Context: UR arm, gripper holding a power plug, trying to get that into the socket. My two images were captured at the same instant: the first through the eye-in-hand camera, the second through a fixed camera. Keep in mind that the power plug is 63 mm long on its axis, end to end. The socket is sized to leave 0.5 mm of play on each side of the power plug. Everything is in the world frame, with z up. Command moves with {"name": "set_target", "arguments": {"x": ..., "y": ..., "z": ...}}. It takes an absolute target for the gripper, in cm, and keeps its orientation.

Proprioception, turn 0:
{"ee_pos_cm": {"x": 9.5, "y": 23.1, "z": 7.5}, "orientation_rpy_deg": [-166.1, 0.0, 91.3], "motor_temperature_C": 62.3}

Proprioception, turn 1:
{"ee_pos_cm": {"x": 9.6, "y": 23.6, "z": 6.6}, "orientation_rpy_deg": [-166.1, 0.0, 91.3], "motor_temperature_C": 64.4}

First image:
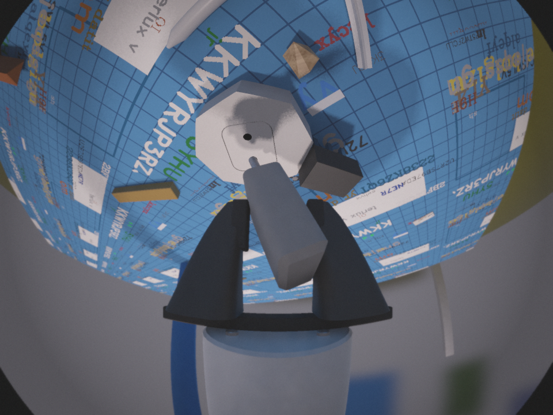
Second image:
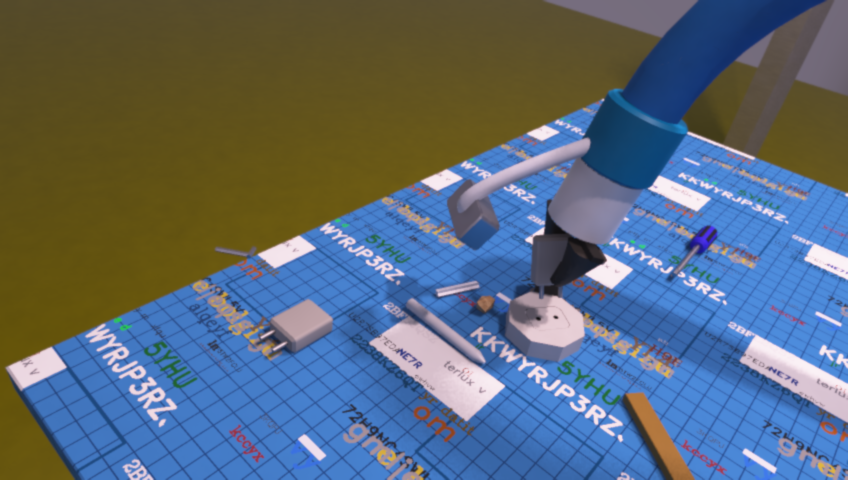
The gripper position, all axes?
{"x": 9.6, "y": 23.6, "z": 6.6}
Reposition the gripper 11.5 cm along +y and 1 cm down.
{"name": "set_target", "arguments": {"x": 9.6, "y": 35.1, "z": 5.6}}
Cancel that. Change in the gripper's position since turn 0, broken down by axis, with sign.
{"x": 0.1, "y": 0.5, "z": -0.9}
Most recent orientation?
[-166.1, 0.0, 91.3]
